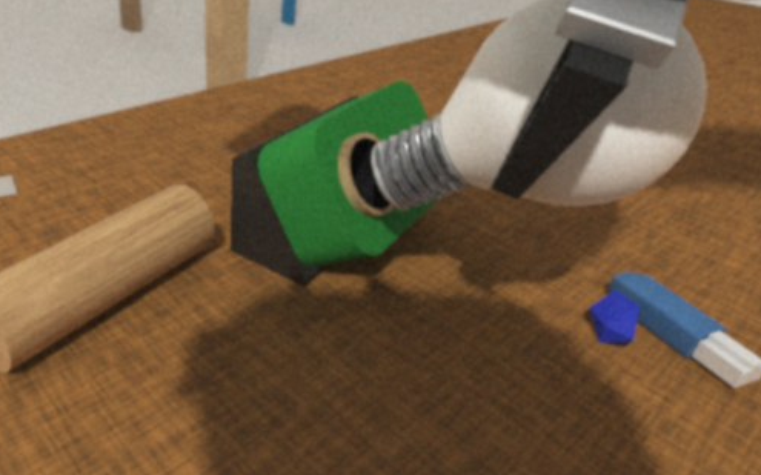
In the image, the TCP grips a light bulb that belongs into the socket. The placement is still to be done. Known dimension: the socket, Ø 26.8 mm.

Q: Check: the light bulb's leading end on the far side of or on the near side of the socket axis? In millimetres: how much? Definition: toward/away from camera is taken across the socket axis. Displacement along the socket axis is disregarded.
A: near side, 5.9 mm
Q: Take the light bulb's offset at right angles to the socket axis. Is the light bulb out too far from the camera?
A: No
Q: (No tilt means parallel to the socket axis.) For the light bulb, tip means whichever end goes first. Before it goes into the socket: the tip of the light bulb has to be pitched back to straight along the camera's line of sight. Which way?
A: Away from the lens
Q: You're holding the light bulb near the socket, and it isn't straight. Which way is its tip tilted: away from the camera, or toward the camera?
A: toward
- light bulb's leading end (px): (391, 176)
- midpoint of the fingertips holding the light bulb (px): (535, 118)
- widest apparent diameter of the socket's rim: 74 px
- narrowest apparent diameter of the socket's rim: 42 px
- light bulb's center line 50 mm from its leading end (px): (537, 115)
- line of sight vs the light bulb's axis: 65°
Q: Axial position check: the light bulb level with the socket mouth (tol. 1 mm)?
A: no
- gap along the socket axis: 10.5 mm
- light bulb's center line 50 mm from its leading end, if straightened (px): (538, 134)
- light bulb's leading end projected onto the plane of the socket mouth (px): (366, 184)
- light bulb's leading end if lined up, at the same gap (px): (397, 166)
